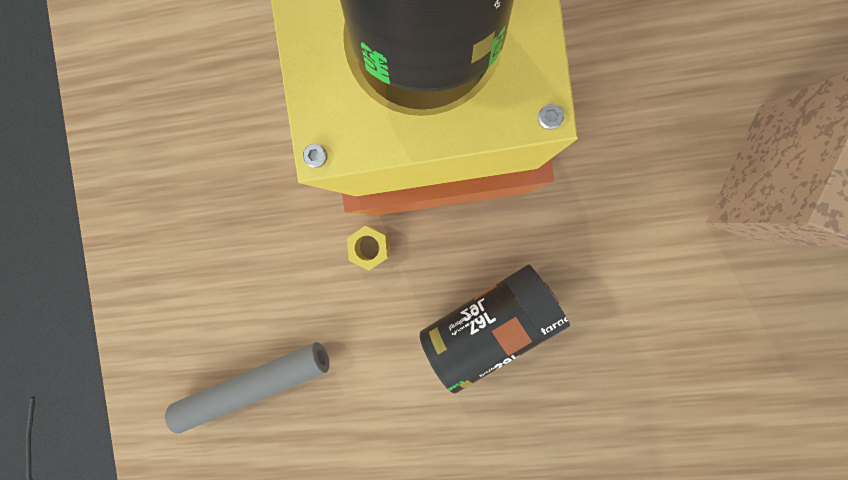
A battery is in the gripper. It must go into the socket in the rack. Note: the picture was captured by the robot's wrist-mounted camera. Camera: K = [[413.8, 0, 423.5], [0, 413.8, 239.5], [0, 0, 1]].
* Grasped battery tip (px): [427, 27]
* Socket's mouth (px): [423, 32]
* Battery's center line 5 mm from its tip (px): [427, 6]
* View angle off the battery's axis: 45.3 deg
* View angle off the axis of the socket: 24.8 deg
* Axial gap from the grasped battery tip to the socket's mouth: 7.6 mm
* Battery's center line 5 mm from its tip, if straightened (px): [424, 15]
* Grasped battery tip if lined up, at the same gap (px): [419, 16]
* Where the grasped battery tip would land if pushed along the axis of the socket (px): [430, 42]
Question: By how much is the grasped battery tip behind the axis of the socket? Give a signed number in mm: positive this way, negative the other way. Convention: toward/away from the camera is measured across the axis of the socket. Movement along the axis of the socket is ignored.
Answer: -2.6
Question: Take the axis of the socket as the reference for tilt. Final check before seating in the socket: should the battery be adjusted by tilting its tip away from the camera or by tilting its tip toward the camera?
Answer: It should be adjusted by tilting its tip 19.3° away from the camera.
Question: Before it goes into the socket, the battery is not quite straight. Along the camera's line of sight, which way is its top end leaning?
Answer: Away from the camera
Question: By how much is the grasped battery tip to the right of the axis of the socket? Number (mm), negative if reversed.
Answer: 1.2
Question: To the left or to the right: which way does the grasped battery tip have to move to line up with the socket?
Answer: Left
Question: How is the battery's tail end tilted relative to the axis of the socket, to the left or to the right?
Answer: Right
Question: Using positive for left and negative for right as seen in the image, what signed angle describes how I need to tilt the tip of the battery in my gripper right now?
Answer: -8.7°
